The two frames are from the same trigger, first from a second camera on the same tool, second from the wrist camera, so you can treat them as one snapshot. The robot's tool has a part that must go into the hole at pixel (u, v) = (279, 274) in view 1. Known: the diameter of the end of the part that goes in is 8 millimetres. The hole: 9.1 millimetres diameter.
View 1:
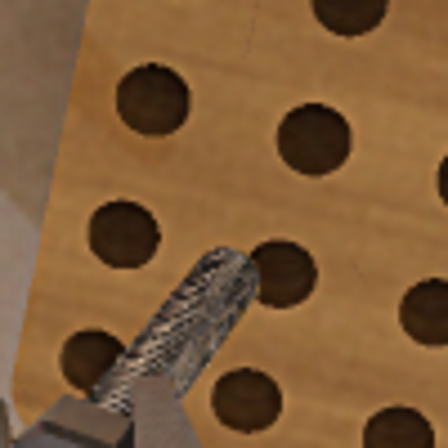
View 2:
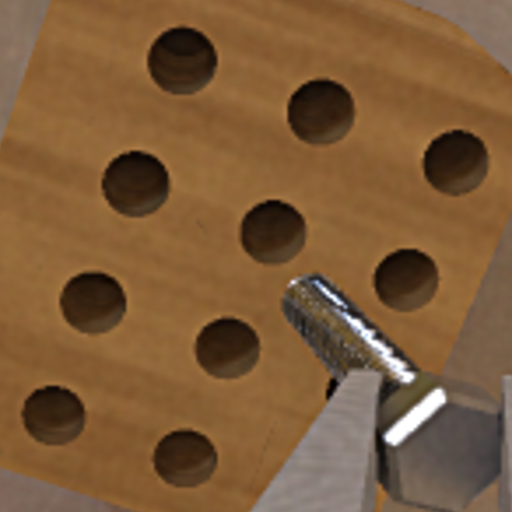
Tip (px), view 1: (229, 276)
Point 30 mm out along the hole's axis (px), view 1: (258, 380)
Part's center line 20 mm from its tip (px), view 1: (172, 350)
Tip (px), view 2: (310, 300)
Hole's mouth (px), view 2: (273, 232)
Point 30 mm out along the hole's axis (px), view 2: (284, 303)
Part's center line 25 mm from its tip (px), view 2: (370, 367)
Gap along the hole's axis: 12.9 mm
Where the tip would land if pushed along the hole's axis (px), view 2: (303, 270)
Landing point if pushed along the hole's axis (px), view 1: (239, 236)
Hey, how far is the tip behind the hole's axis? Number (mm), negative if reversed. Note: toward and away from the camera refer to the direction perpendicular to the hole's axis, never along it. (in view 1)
-3.7
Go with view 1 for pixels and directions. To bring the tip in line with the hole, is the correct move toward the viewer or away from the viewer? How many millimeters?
3.7 mm away
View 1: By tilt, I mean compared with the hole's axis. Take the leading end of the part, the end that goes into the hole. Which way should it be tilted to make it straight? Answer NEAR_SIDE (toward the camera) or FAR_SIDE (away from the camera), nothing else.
FAR_SIDE
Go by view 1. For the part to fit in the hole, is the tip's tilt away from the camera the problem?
No
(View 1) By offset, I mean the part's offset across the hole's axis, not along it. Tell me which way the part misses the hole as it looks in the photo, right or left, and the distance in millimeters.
Left, 5.8 millimeters
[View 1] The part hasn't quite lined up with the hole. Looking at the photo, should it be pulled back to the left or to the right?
It should be pulled back to the right.
